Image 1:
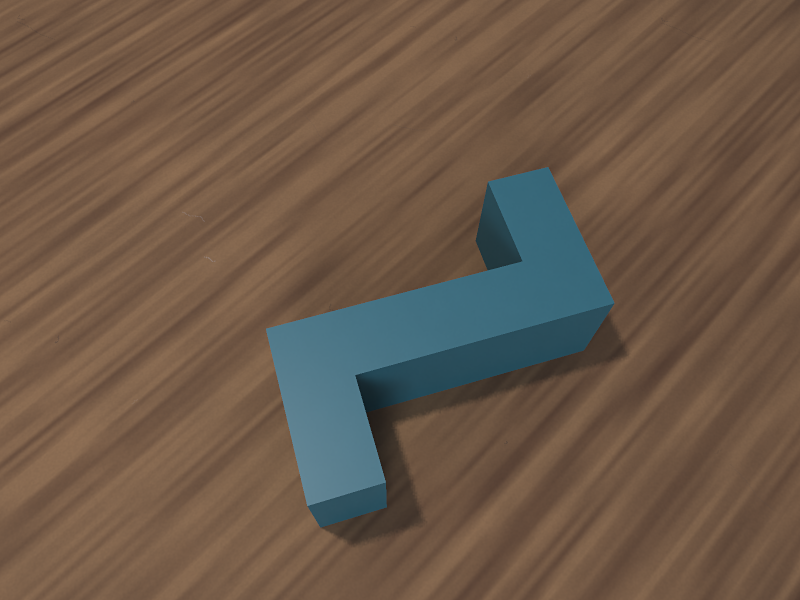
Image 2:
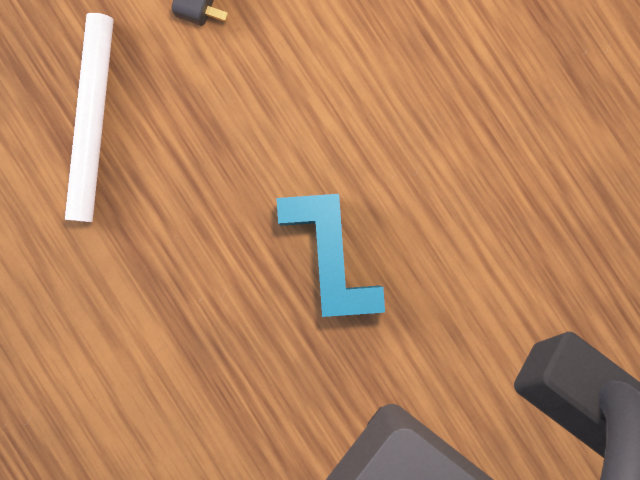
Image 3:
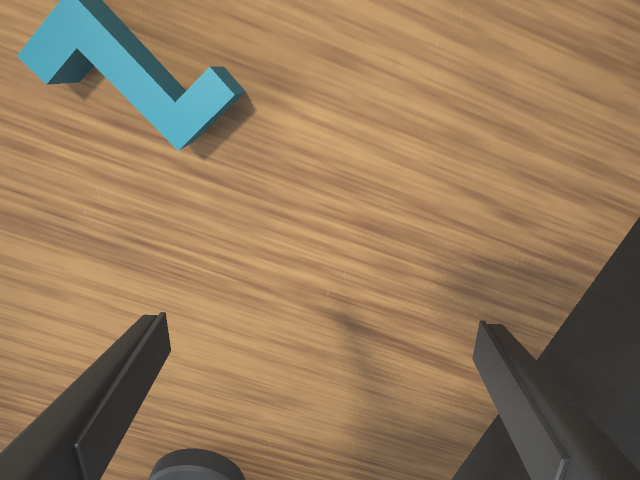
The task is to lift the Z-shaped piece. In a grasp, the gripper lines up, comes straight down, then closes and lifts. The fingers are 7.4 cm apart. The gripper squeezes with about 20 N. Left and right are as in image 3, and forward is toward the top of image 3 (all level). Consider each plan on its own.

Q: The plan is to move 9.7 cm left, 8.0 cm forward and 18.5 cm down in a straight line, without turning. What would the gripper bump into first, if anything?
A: The Z-shaped piece

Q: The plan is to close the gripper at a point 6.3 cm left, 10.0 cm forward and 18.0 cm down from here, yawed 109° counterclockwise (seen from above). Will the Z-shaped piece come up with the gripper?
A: No

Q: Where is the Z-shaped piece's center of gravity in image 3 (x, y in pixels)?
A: [139, 75]
